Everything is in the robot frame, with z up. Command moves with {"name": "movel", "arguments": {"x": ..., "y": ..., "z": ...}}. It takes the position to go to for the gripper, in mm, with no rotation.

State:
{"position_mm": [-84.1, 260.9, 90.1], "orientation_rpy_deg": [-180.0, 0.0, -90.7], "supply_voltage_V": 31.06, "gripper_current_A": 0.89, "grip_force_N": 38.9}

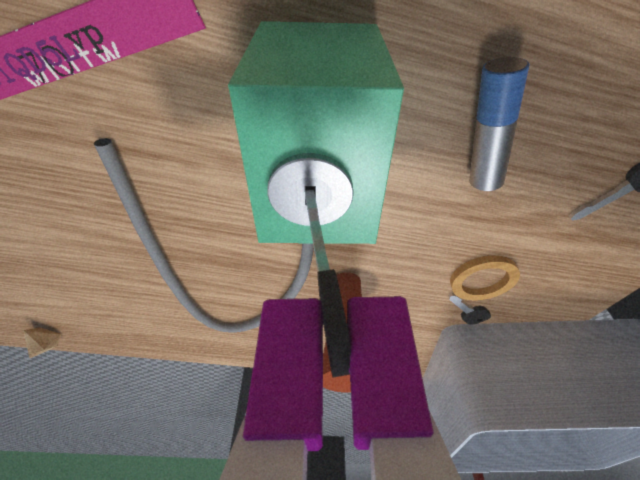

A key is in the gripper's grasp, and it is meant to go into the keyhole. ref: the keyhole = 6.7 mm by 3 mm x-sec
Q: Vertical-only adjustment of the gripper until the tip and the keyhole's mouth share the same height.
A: {"name": "movel", "arguments": {"x": -84.1, "y": 260.9, "z": 89.7}}
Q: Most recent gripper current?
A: 0.89 A
